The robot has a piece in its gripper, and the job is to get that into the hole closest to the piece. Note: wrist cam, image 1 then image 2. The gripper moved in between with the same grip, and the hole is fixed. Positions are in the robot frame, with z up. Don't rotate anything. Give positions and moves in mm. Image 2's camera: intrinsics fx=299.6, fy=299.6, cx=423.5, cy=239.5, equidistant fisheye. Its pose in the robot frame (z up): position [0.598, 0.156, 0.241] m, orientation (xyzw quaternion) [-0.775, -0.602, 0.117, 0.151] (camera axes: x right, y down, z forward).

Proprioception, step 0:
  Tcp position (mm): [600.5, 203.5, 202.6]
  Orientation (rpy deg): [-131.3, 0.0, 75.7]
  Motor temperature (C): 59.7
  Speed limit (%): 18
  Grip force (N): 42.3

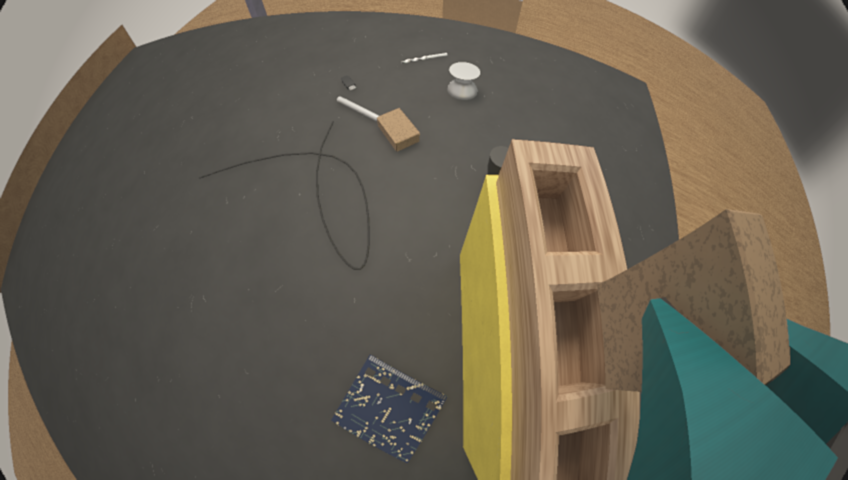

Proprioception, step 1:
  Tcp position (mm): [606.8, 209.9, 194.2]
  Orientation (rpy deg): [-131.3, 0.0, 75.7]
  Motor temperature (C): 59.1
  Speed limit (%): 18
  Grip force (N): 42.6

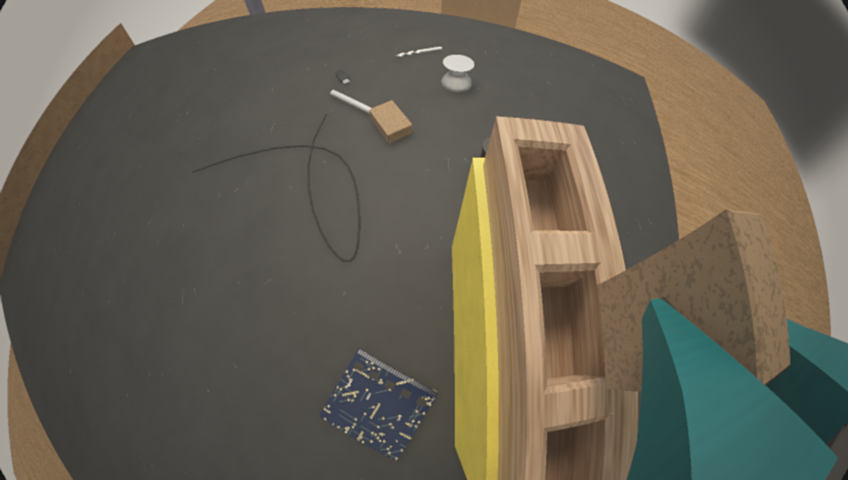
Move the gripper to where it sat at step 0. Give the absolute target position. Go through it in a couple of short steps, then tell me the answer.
Now at [606.8, 209.9, 194.2]
Move by [-6.3, -6.4, 8.4]
x: 606.8 - 6.3 = 600.5
y: 209.9 - 6.4 = 203.5
z: 194.2 + 8.4 = 202.6
Answer: [600.5, 203.5, 202.6]
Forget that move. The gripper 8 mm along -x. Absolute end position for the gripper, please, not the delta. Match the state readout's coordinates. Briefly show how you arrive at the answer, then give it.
Now at [606.8, 209.9, 194.2]
Move by [-8.0, 0.0, 0.0]
x: 606.8 - 8.0 = 598.8
y: 209.9 + 0.0 = 209.9
z: 194.2 + 0.0 = 194.2
Answer: [598.8, 209.9, 194.2]
